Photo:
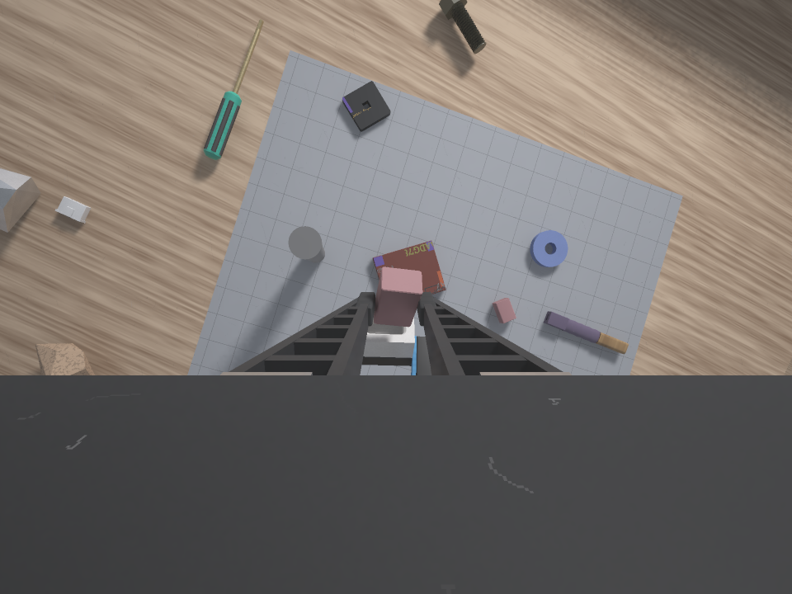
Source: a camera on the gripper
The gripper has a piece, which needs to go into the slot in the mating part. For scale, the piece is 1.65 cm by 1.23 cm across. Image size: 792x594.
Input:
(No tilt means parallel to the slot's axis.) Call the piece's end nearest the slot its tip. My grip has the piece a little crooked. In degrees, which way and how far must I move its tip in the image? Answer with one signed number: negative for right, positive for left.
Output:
-7°

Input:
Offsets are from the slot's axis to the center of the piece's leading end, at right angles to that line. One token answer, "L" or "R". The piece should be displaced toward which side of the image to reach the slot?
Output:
L

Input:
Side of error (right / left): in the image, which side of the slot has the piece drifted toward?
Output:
Right

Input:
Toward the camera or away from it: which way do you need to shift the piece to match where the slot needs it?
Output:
Away
